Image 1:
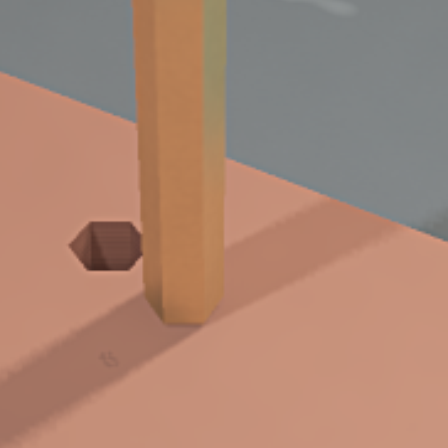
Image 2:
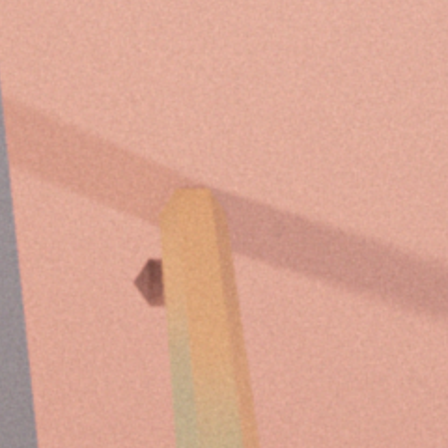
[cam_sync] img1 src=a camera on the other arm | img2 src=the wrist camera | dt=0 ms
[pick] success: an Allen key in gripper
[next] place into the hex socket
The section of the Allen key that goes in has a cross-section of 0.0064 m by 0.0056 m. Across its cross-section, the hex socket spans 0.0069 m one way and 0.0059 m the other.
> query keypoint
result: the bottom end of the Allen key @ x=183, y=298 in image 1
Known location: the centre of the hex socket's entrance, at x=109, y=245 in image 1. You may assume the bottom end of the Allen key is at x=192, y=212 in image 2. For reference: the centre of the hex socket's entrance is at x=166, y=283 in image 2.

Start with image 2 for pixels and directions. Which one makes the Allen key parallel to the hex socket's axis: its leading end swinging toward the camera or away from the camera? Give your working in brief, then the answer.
Leading end at x=192, y=212
30 mm back along its center line: x=213, y=400
If it were straight, that would be at x=170, y=416
The difference has a component of 18.5 px toward the camera
At about 9.56 px/mm, that's 18.5 / 9.56 = 1.9 mm
Its rear end leans asin(1.9 / 30) = 4° that way, so its leading end points away from the camera
Final answer: toward
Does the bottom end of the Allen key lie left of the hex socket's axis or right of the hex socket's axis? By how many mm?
right, 1.7 mm
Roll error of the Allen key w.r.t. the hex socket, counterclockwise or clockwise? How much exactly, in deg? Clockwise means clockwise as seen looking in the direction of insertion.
0°
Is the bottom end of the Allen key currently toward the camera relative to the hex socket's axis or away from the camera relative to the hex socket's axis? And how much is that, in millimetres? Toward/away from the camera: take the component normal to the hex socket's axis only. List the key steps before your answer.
Image 2: leading end at x=192, y=212, hex socket at x=166, y=283
Image 1: leading end at x=183, y=298, hex socket at x=109, y=245
Let g be the gap along the axis, d the offset away from image 2's camera, and s the offset to the right in image 2
s ≈ 1.7 mm
In image 2 it looks -7.0 mm out along the axis: 0.58 g + 0.81 d - 0.01 s = -7.0
In image 1 it looks 5.9 mm across the axis (right is positive): -0.77 d - 0.63 s = 5.9
Solving: g = 0.6 mm, d = -9.1 mm
Final answer: toward, 9.1 mm
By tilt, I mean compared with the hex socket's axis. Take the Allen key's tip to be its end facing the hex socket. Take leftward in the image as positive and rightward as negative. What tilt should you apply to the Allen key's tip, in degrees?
-6°
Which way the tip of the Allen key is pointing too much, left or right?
It points too much to the left.
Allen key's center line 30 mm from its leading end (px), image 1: x=179, y=34
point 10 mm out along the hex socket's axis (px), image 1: x=106, y=155
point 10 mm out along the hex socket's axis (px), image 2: x=159, y=344
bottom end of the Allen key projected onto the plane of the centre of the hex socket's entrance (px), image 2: x=192, y=209
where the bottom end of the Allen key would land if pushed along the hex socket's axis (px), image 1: x=183, y=302
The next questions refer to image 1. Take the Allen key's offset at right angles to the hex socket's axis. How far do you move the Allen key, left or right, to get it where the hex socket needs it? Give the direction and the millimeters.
6.0 mm left
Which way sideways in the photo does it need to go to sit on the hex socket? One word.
left
